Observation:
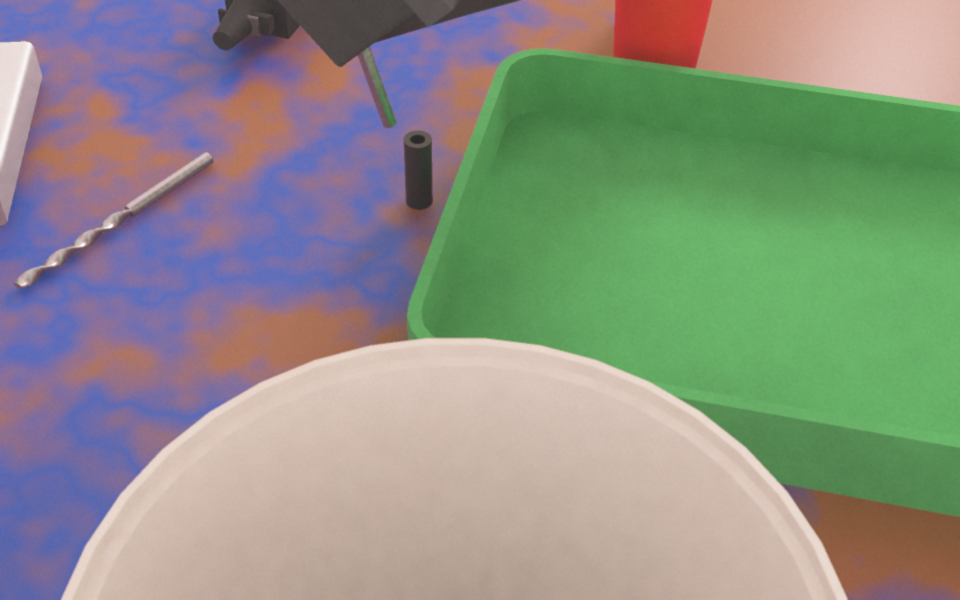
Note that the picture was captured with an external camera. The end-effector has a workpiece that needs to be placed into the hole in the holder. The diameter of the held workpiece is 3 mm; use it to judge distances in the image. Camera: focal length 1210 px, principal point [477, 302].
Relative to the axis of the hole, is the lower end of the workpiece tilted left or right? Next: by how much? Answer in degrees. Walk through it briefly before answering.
Lower end at [390, 125]
10 mm back along its center line: [375, 84]
If it were straight, that would be at [388, 85]
The difference has a component of 13.0 px left
At about 4.86 px/mm, that's 13.0 / 4.86 = 2.7 mm
Its rear end leans asin(2.7 / 10) = 16° that way, so its lower end points right
So: right, 16°
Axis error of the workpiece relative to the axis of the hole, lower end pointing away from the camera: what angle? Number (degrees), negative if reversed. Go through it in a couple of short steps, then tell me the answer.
If it were straight, the workpiece would be seen about 53° from end-on
It's seen about 62° from end-on
Its rear end leans 62 - 53 = 9° away from the camera, so its lower end points towards the camera
So: -9
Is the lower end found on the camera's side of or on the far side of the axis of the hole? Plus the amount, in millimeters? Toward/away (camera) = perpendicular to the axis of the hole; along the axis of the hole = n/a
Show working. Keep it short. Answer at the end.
Lower end at [390, 125], hole at [417, 139]
Gap along the axis ≈ 4.7 mm
Pushed straight in, it lands at [391, 143]
Its miss has a component of 3.2 px towards the camera
Scale that way ≈ 2.88 px/mm
Offset = 3.2 / 2.88 = 1.1 mm
So: camera's side, 1.1 mm
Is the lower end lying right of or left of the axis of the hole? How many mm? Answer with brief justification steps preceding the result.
Lower end at [390, 125], hole at [417, 139]
Gap along the axis ≈ 4.7 mm
Pushed straight in, it lands at [391, 143]
Its miss has a component of 26.6 px left
Scale that way ≈ 4.66 px/mm
Offset = 26.6 / 4.66 = 5.7 mm
So: left, 5.7 mm
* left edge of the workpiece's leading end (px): [383, 127]
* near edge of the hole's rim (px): [417, 143]
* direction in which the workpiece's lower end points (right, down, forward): [0.26, 0.76, 0.60]
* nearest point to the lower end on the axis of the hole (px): [417, 121]
